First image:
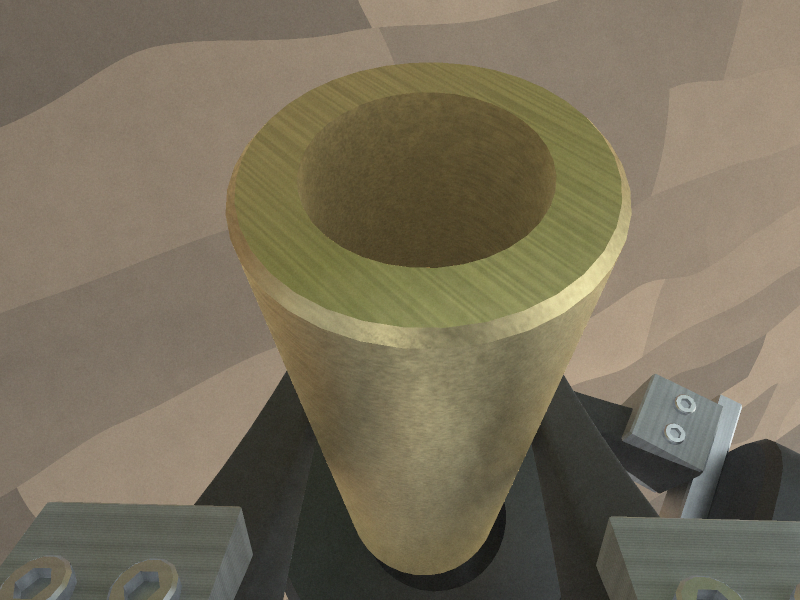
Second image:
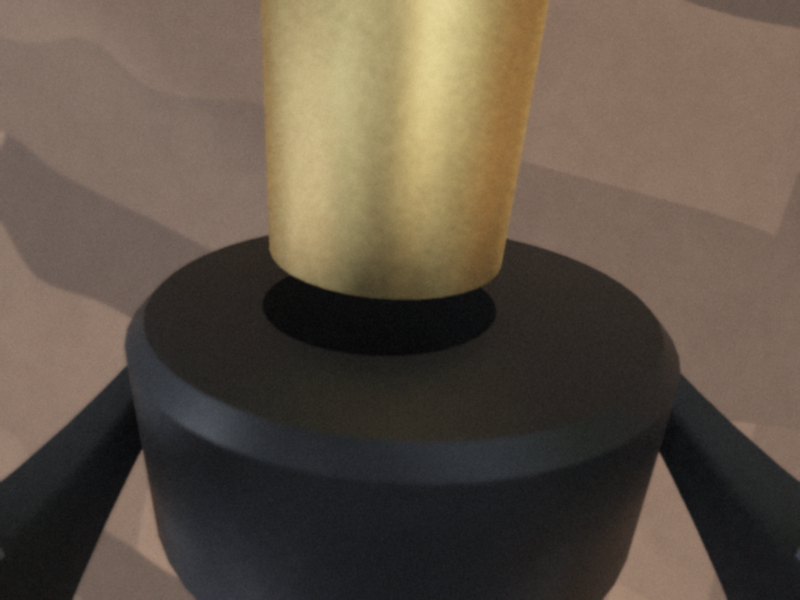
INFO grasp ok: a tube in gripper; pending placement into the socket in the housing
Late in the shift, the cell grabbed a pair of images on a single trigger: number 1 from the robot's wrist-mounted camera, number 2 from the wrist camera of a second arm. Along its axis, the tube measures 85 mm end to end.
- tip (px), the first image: (422, 493)
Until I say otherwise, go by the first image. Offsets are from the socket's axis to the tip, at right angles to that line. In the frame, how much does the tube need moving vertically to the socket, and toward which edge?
1.7 mm, toward the bottom edge
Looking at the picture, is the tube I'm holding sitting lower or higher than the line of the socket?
higher
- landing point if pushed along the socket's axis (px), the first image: (424, 502)
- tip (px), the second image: (386, 247)
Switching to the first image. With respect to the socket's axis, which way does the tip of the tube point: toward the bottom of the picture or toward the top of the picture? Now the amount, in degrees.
0°
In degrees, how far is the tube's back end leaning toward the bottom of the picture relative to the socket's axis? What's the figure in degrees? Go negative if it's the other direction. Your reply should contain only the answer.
0
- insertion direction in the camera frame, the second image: [-0.05, 0.92, 0.40]
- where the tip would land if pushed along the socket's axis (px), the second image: (385, 292)
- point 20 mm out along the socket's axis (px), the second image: (385, 141)
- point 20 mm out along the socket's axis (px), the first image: (427, 481)
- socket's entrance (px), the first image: (433, 510)
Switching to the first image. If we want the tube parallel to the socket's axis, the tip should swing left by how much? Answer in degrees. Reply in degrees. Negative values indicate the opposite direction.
-4
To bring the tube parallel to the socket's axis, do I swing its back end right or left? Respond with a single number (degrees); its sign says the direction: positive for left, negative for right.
4
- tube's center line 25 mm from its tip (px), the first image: (422, 450)
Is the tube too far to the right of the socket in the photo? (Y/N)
N
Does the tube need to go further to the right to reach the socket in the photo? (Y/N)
Y
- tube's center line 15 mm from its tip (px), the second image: (395, 128)
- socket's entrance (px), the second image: (380, 299)
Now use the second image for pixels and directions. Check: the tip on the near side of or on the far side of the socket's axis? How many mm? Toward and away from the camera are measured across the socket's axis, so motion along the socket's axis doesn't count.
2.4 mm to the far side
